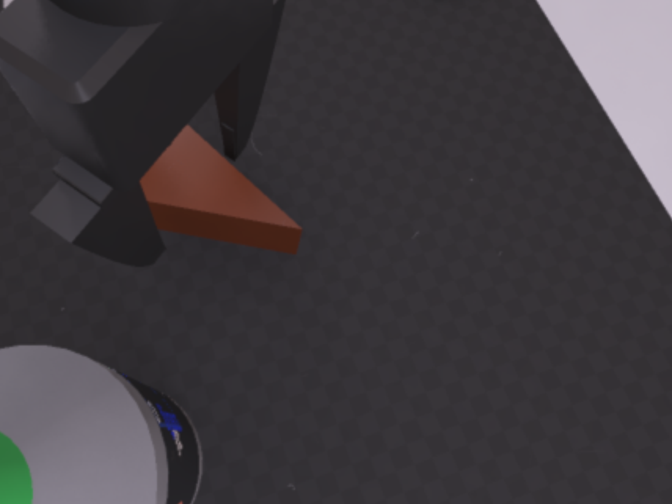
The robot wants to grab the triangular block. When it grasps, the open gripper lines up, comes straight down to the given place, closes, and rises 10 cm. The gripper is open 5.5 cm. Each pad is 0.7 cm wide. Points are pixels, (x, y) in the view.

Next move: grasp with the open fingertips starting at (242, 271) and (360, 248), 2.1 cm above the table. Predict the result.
The fingers miss it, and close on air.
